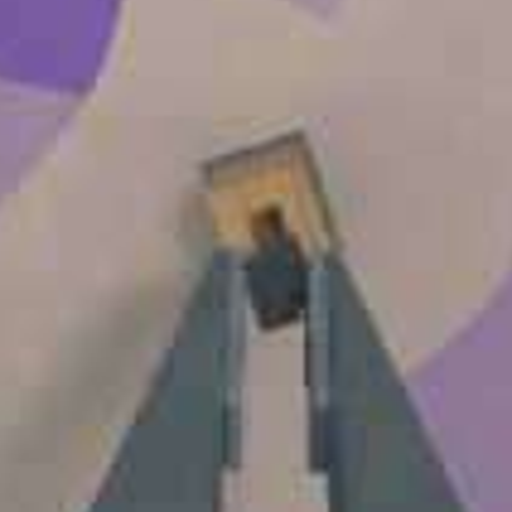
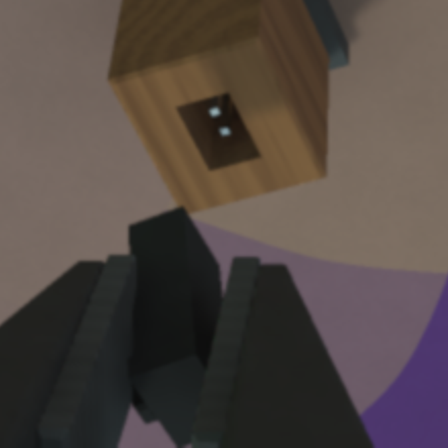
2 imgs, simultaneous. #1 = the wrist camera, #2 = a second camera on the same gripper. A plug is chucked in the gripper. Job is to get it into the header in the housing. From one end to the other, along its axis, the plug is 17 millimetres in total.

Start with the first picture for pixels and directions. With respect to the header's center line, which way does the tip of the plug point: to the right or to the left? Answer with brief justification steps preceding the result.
Tip at [288, 264]
10 mm back along its center line: [278, 280]
If it were straight, that would be at [288, 283]
The difference has a component of 10.4 px to the left
At about 7.58 px/mm, that's 10.4 / 7.58 = 1.4 mm
Its back end leans asin(1.4 / 10) = 8° that way, so its tip points to the right
Answer: right
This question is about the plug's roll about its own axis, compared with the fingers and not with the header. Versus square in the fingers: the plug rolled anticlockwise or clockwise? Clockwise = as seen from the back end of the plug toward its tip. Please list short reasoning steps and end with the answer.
Across its tip, its midline runs from [279, 237] to [297, 291]
Square in the fingers, that would run from [289, 236] to [287, 292]
So it's rolled about 20° anticlockwise
Answer: anticlockwise
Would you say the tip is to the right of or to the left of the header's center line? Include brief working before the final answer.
Tip at [288, 264], header at [270, 235]
Gap along the axis ≈ 15.0 mm
Pushed straight in, it lands at [288, 239]
Its miss has a component of 18.5 px to the right
Scale that way ≈ 6.68 px/mm
Offset = 18.5 / 6.68 = 2.8 mm
Answer: right
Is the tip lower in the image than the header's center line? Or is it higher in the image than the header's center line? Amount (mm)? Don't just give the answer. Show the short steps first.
Tip at [288, 264], header at [270, 235]
Gap along the axis ≈ 15.0 mm
Pushed straight in, it lands at [288, 239]
Its miss has a component of 4.1 px toward the bottom of the picture
Scale that way ≈ 6.49 px/mm
Offset = 4.1 / 6.49 = 0.6 mm
Answer: lower, 0.6 mm
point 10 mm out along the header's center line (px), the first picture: [269, 251]
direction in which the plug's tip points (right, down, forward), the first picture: [0.18, -0.19, 0.97]
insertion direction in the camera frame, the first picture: [0.04, -0.23, 0.97]
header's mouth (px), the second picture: [218, 132]
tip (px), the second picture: [174, 243]
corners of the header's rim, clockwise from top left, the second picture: [175, 107], [228, 92], [261, 157], [209, 171]
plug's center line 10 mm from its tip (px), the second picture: [181, 333]
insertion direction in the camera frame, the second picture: [0.00, -0.56, 0.83]
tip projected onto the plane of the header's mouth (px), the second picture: [188, 127]
